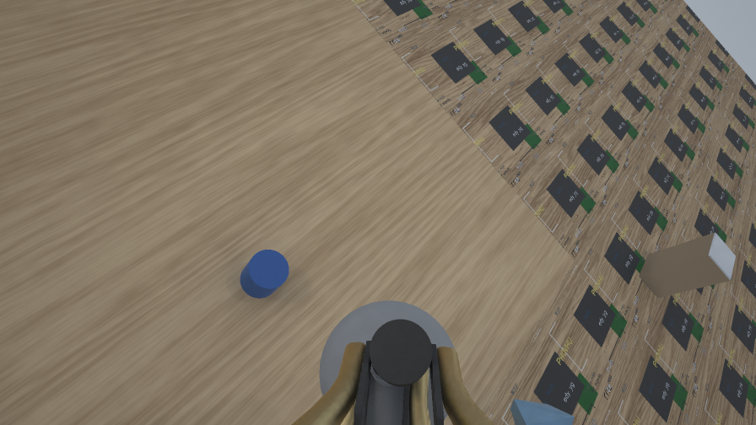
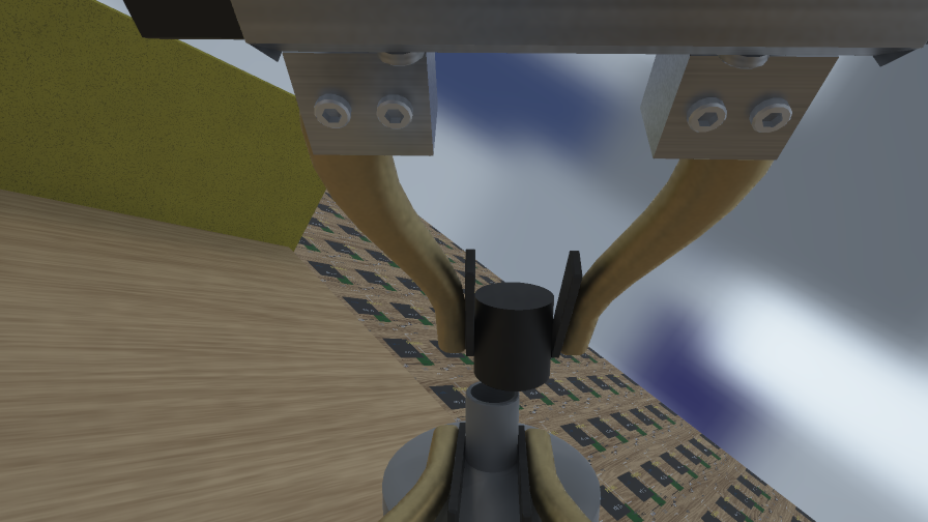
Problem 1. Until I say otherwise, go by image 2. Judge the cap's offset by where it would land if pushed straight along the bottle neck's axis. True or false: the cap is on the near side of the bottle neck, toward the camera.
False
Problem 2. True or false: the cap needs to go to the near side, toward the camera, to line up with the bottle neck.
True
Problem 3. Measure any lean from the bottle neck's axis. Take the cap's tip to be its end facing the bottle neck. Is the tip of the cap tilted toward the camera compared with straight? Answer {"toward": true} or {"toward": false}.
{"toward": false}
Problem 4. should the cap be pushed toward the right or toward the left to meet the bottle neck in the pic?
toward the left
